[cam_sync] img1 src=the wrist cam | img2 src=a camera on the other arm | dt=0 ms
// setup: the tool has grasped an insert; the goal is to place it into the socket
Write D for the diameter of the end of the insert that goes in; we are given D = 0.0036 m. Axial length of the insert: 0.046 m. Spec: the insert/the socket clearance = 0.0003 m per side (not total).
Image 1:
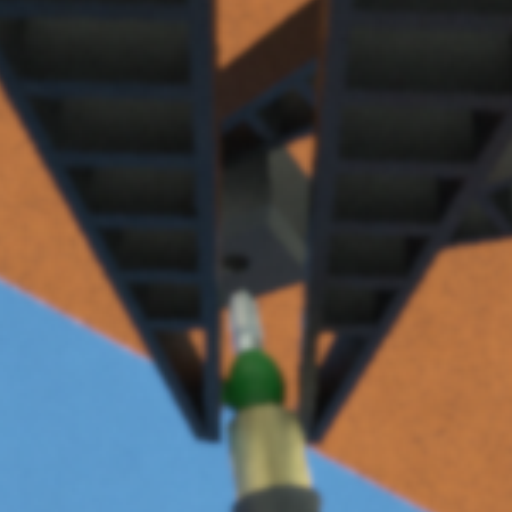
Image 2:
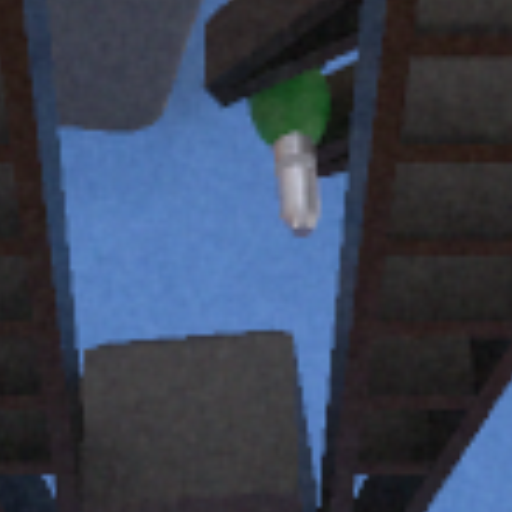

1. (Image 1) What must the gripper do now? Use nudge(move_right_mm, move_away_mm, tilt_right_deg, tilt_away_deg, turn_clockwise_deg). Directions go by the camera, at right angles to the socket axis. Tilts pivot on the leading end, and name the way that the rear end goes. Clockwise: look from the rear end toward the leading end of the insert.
nudge(-0.5, 9.0, -6, 0, 0)

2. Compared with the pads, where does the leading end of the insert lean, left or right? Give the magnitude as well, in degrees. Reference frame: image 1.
9.6° left
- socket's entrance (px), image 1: (235, 263)
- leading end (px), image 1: (240, 296)
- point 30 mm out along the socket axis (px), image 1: (244, 462)
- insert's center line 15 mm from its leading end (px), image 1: (258, 400)
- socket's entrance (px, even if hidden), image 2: (220, 382)
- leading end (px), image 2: (302, 231)
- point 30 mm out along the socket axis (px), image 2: (215, 106)
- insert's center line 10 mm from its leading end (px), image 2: (292, 133)
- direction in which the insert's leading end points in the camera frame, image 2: [0.07, 0.93, -0.37]
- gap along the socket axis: 12 mm
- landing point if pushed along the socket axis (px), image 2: (307, 347)
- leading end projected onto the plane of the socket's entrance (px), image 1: (236, 221)

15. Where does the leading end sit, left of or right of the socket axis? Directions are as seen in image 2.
right
